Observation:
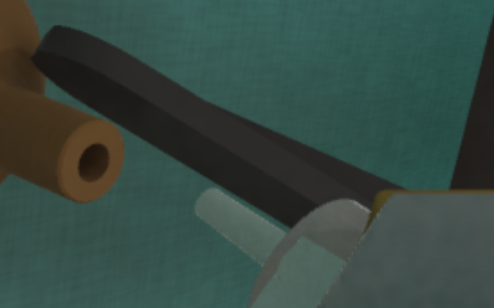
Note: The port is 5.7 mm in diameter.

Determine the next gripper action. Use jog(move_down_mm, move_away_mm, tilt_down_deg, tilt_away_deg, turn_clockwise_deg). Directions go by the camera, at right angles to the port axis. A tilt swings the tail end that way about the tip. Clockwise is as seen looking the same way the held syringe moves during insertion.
jog(1.0, 1.1, -11, 0, 0)
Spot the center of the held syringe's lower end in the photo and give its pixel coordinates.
(207, 202)
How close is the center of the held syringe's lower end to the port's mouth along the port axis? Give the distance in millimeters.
20.1 mm
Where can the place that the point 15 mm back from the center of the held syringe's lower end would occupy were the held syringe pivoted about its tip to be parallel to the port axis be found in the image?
(301, 241)
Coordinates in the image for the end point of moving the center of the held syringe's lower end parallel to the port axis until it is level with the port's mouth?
(91, 153)
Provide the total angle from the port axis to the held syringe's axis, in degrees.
10.7°
